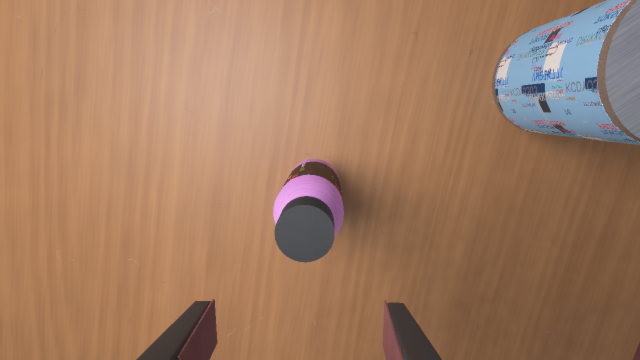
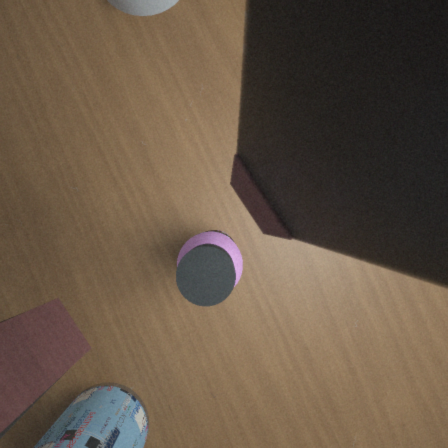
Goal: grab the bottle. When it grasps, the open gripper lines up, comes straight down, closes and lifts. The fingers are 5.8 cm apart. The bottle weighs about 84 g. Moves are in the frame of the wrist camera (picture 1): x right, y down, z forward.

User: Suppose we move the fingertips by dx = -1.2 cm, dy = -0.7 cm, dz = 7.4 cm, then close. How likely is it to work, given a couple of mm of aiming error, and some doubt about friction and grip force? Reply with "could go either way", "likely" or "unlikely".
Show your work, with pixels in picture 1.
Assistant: Open fingertips: (232, 257) and (338, 258)
Their height above the table: 8.7 cm
Way in: clear.
The fingers overlap it by 0.5 cm from their tips.
They only catch its edge, so the first finger pushes it aside.
Answer: unlikely
